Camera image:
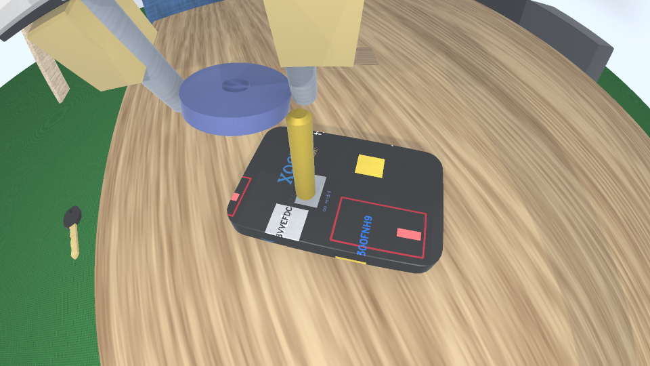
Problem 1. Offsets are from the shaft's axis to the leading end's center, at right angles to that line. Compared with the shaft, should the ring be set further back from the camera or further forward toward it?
Further forward

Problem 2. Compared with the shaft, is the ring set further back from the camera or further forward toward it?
Further back

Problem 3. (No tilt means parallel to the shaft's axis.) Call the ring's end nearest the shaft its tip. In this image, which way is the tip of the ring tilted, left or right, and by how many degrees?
Left, 12 degrees

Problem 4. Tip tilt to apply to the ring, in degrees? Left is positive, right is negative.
-12°

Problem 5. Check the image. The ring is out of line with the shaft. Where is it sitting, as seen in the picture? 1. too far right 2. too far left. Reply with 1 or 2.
2

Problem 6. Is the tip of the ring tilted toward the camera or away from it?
toward
